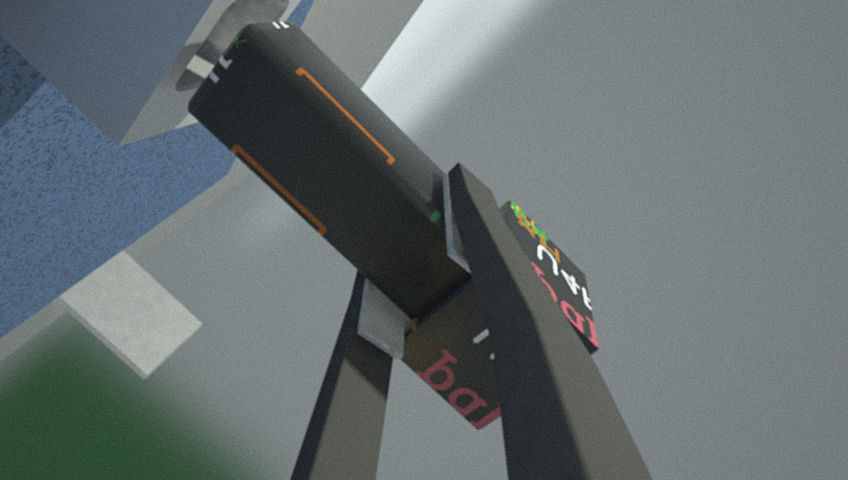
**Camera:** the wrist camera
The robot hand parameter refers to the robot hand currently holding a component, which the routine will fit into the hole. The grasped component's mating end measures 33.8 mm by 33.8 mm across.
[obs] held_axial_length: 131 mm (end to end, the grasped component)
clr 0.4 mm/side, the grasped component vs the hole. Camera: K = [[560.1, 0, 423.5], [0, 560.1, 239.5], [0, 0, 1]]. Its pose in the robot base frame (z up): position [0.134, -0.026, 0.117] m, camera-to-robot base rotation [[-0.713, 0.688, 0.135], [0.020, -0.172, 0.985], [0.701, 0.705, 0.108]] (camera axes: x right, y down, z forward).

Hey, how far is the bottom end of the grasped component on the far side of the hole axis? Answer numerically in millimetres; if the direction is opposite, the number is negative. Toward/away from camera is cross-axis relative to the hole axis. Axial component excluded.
-5.9
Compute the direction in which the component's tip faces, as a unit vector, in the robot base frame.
[0.01, -0.04, -1.00]
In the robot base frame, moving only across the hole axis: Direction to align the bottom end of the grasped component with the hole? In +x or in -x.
-x
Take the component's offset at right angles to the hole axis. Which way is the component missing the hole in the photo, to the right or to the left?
It's missing it to the left.
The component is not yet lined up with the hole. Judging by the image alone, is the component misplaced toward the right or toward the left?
Toward the left
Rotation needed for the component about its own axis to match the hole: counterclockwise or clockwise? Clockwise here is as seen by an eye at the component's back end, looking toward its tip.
counterclockwise
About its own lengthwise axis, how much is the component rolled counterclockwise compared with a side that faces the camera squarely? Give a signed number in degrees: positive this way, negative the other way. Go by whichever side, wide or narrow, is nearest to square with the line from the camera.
23.6
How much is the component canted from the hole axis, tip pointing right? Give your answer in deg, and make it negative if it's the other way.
-1.1
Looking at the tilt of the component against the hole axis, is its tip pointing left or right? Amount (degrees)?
1.1° left
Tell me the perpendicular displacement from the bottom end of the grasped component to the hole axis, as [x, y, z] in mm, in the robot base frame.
[-2.1, 6.2, 0.0]
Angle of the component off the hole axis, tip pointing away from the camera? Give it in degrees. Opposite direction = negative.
-2.3
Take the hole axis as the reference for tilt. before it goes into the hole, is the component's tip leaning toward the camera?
yes
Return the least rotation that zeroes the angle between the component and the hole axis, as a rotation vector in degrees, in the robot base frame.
[2, 1, 0]
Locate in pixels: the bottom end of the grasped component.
x=239, y=62
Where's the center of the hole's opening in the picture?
x=234, y=43
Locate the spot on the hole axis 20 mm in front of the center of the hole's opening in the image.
x=281, y=91
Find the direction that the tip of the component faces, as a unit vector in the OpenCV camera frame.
[-0.71, -0.69, -0.15]
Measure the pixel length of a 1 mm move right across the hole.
3.2
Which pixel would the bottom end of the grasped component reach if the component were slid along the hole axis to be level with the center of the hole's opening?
x=222, y=45
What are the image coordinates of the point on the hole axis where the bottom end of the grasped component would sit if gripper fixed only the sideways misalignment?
x=251, y=60
